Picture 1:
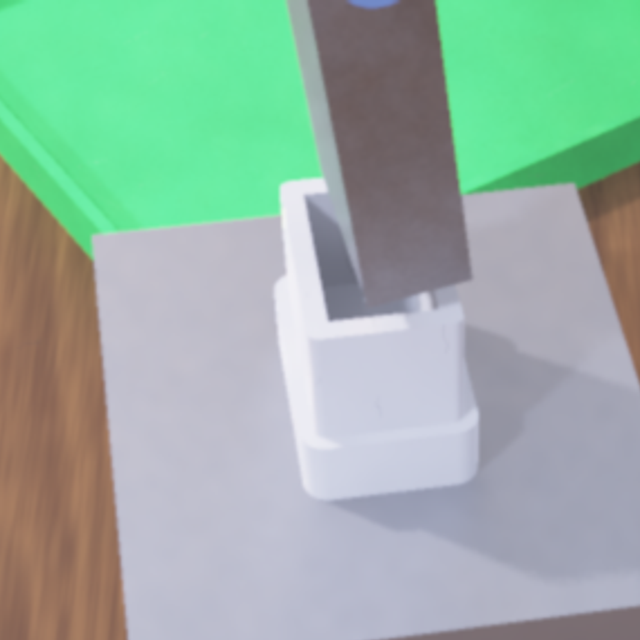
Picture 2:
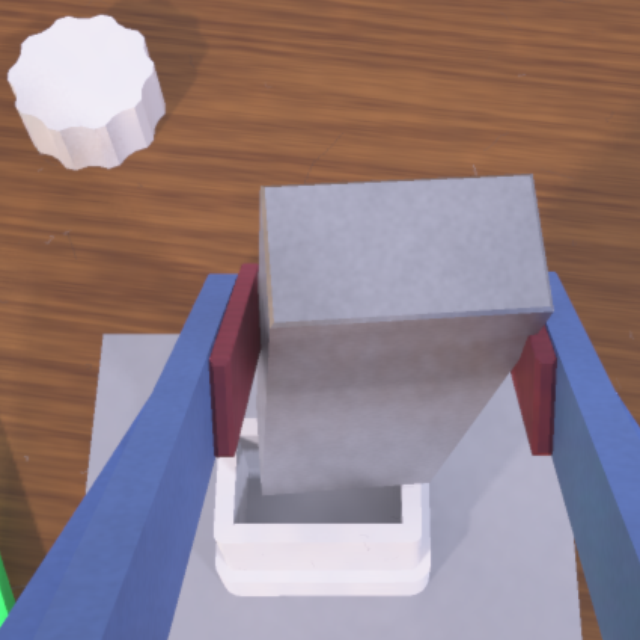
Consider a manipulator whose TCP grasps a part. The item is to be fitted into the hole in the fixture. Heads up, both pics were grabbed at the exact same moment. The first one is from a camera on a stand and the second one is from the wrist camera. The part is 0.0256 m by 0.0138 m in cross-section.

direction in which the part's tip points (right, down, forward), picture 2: [-0.09, 0.35, 0.93]
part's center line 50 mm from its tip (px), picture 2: (373, 347)
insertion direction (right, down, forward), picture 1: [0.00, 0.62, 0.78]
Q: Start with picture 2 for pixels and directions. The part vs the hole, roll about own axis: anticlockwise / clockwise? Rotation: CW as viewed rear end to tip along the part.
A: anticlockwise
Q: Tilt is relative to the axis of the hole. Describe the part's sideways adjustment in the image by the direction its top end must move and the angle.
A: Left, 5°
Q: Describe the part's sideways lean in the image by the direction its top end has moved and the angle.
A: Right, 5°
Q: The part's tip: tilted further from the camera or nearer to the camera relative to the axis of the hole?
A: further
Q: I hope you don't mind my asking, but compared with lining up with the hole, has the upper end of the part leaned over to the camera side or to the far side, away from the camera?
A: Camera side
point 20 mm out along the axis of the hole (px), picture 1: (363, 125)
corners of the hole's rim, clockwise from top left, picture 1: (302, 194), (407, 183), (438, 309), (327, 322)
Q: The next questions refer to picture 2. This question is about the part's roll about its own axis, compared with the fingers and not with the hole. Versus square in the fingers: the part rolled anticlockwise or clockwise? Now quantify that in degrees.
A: anticlockwise, 5°
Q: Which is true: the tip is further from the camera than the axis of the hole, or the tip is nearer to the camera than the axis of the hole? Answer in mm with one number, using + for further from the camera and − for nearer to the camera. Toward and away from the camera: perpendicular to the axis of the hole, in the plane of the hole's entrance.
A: 2.5
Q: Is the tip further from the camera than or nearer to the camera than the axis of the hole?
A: further
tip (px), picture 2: (342, 445)
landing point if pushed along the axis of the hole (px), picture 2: (343, 459)
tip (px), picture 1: (395, 225)
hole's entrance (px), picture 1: (369, 250)
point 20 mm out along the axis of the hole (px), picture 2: (311, 435)
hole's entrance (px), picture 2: (318, 478)
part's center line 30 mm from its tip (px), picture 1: (364, 45)
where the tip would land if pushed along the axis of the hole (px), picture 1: (396, 267)
